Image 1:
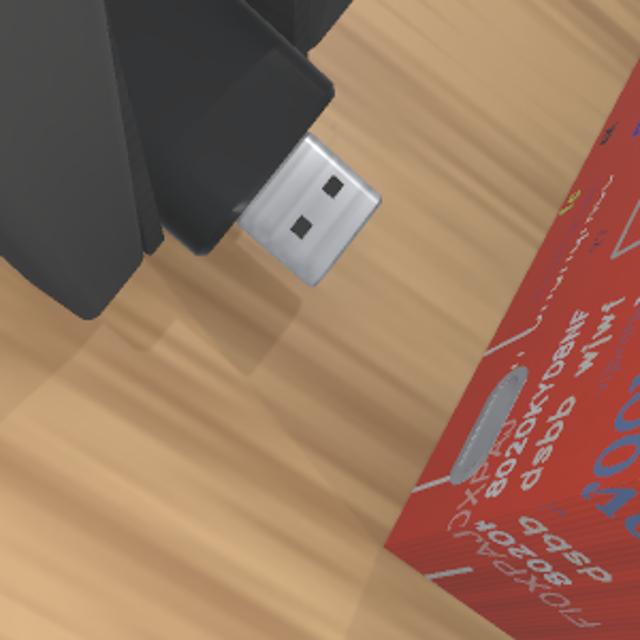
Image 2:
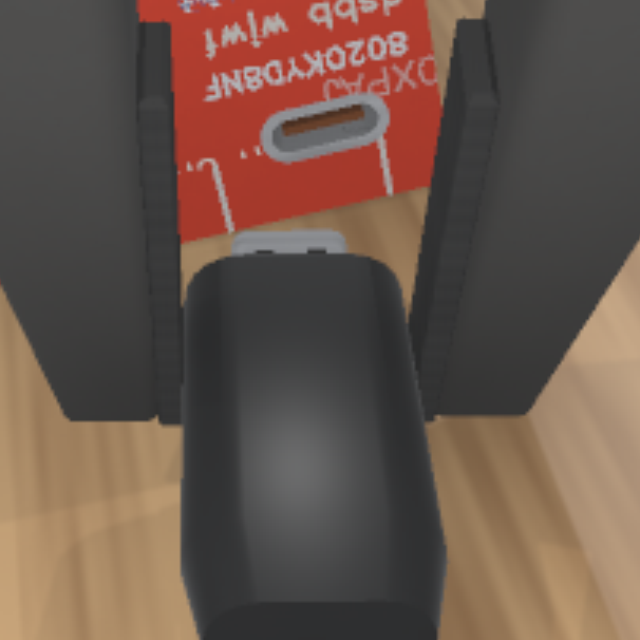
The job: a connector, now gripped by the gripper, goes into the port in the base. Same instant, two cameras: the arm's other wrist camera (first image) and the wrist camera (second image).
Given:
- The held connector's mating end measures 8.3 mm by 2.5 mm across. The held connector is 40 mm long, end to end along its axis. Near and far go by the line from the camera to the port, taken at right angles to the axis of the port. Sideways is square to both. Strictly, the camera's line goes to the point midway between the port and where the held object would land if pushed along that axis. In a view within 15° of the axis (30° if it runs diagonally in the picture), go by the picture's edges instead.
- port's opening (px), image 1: [489, 424]
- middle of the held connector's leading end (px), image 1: [348, 243]
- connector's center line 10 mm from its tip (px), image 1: [237, 145]
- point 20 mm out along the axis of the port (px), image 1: [264, 253]
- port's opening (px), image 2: [324, 127]
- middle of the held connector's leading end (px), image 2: [288, 243]
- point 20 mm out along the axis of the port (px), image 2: [361, 260]
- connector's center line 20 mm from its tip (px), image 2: [302, 414]
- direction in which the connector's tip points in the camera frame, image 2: [-0.02, -0.63, 0.77]
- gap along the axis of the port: 15 mm
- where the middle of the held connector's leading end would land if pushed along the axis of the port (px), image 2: [267, 143]
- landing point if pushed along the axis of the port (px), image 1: [514, 373]
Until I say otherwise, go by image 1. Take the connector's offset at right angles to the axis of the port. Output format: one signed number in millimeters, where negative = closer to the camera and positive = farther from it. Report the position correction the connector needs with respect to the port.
-3
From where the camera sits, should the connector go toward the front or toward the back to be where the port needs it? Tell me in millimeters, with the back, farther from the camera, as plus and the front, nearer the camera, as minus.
-3 mm
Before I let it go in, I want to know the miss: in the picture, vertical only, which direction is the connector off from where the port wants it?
Up
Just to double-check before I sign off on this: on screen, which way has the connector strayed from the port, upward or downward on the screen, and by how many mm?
Upward, 4 mm
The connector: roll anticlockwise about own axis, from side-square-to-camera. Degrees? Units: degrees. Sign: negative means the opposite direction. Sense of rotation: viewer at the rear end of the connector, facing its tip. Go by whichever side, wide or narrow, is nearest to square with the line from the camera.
+22
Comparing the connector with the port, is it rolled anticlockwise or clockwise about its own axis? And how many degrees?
12 degrees clockwise
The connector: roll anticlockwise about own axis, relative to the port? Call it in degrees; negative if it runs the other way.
-12
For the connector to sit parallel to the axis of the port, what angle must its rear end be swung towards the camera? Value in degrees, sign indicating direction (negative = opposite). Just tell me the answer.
+2
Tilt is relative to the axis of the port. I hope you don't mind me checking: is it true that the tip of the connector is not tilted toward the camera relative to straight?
No
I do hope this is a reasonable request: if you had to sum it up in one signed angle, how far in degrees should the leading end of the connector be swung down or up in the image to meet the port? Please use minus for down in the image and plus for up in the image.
+3°
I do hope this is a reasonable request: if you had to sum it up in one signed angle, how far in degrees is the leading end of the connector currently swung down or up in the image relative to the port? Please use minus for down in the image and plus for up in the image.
-3°
